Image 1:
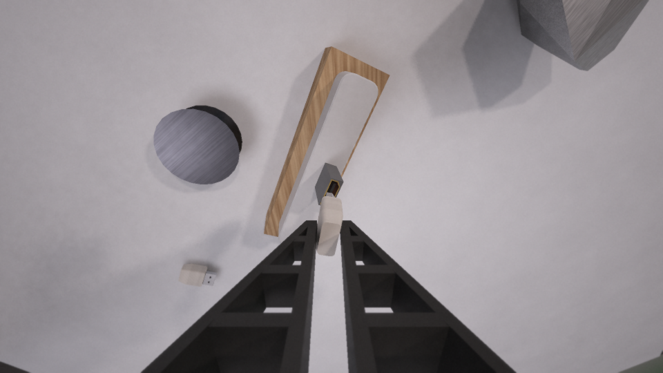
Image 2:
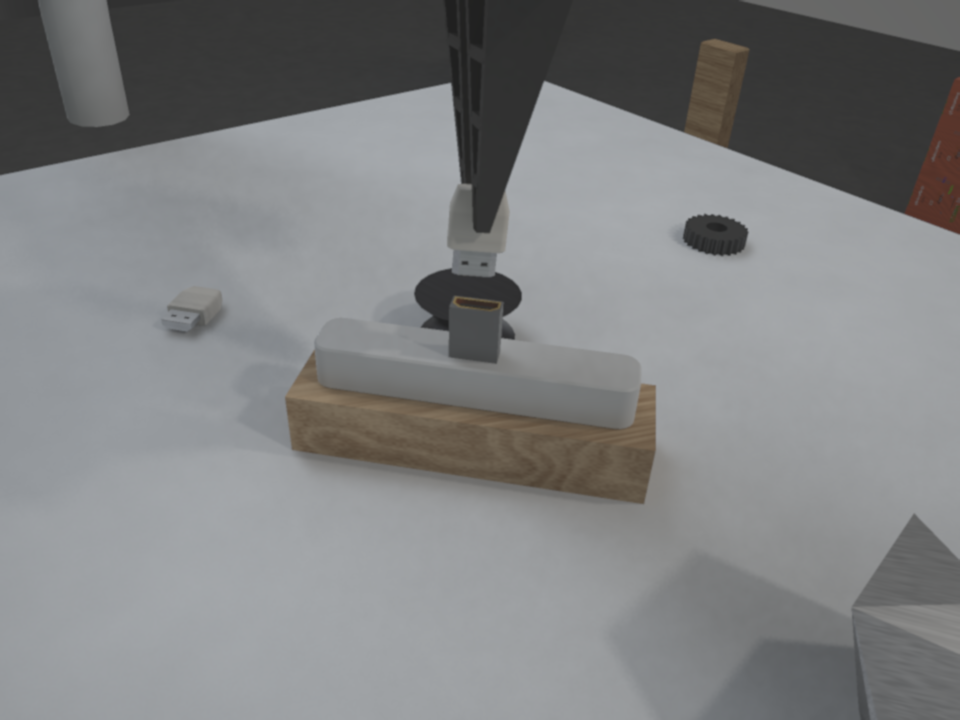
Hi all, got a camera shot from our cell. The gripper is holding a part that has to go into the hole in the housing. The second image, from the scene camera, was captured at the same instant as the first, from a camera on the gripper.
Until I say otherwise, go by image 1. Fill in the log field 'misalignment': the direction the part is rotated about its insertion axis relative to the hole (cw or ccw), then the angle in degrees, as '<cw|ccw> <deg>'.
ccw 12
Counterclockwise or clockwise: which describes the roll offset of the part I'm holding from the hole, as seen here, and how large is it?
Counterclockwise, 12°.
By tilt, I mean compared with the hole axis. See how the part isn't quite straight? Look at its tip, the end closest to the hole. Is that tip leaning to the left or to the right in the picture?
Right
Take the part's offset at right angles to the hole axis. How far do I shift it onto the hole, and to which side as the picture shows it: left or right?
2.8 mm to the right
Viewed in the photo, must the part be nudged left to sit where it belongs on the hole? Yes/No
No
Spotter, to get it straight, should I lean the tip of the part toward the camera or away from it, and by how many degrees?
Toward the camera, 7°
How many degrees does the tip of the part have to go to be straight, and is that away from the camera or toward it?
7°, toward the camera
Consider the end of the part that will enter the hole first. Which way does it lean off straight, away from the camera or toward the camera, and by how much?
Away from the camera, 7°
